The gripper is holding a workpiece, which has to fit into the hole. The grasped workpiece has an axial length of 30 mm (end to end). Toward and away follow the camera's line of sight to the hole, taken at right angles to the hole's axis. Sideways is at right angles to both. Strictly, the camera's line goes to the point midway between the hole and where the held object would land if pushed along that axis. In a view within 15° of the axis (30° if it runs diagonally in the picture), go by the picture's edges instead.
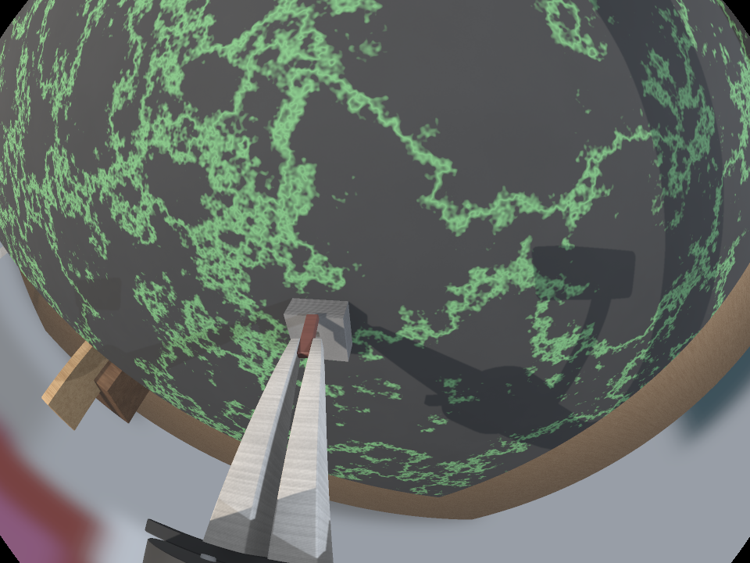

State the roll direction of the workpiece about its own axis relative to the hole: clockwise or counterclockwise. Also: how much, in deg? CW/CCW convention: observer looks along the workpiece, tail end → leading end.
Unclear from this view: somewhere between 23.0 degrees clockwise and 8.0 degrees counterclockwise. A closer look or another angle would help.
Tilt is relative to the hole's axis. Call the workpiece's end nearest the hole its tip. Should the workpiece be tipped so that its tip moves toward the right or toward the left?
Its tip should move toward the right.
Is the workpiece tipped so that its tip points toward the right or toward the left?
Its tip points toward the left.
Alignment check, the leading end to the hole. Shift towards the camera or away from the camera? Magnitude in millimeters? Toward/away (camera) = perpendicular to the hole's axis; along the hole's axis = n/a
Away, 15.1 mm
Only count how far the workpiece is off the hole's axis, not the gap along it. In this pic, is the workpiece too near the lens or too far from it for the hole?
Too near
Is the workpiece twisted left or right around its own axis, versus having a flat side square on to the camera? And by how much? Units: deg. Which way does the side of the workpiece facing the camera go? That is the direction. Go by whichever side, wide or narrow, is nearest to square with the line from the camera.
Unclear from this view: probably between 33.0 degrees left and 2.0 degrees left. I'd look again from closer, or from another side.
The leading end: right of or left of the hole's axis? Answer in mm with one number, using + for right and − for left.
-4.3
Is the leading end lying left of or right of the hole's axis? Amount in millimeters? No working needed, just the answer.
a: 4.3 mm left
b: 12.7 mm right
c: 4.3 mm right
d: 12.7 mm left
a
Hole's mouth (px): (313, 334)
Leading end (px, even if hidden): (312, 316)
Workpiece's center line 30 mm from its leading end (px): (304, 355)
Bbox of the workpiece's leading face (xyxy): [307, 314, 318, 318]
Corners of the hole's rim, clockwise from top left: (306, 330), (318, 331), (320, 337), (308, 336)
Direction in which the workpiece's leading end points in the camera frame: [-0.02, -0.56, 0.83]
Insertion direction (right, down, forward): [0.11, -0.56, 0.82]
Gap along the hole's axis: 1.4 mm
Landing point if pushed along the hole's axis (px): (313, 315)
